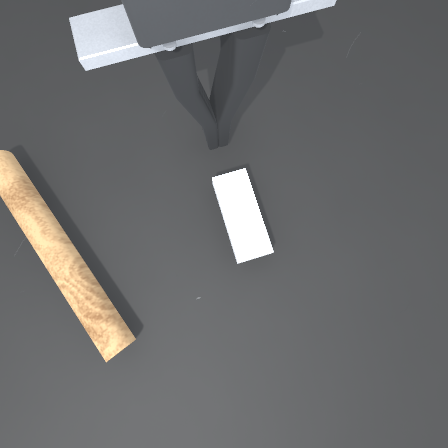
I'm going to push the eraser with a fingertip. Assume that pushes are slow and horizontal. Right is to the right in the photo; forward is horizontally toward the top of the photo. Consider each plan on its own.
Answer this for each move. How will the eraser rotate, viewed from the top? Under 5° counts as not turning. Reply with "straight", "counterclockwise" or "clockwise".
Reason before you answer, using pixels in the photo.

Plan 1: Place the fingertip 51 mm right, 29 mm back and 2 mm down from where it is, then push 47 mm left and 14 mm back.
Center of mass: (241, 216)
Path: (287, 174) to (221, 193)
Looking along the push, its line passes 20 mm right of the center of mass.
Pushing on the right turns it counterclockwise.
Answer: counterclockwise

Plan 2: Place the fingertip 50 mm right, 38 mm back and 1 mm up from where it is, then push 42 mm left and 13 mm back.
Center of mass: (241, 216)
Path: (287, 185) to (227, 203)
Looking along the push, its line passes 11 mm right of the center of mass.
Pushing on the right turns it counterclockwise.
Answer: counterclockwise

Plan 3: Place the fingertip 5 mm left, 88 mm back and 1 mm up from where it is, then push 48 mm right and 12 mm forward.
Center of mass: (241, 216)
Path: (207, 258) to (279, 239)
Looking along the push, its line passes 22 mm right of the center of mass.
Pushing on the right turns it counterclockwise.
Answer: counterclockwise

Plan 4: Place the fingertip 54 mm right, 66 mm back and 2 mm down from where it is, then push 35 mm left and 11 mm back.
Center of mass: (241, 216)
Path: (293, 226) to (242, 241)
Looking along the push, its line passes 17 mm left of the center of mass.
Pushing on the left turns it clockwise.
Answer: clockwise

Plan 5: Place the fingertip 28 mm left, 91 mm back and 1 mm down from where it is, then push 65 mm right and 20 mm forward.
Center of mass: (241, 216)
Path: (171, 262) to (268, 232)
Looking along the push, its line passes 16 mm right of the center of mass.
Pushing on the right turns it counterclockwise.
Answer: counterclockwise

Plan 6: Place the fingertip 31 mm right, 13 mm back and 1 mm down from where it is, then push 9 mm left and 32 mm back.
Center of mass: (241, 216)
Path: (258, 152) to (246, 195)
The line of the push goes through the center of mass.
The fingertip meets that side 58° from head-on, so it slides along it, and the force ends up right of the center of mass.
That turns it counterclockwise.
Answer: counterclockwise
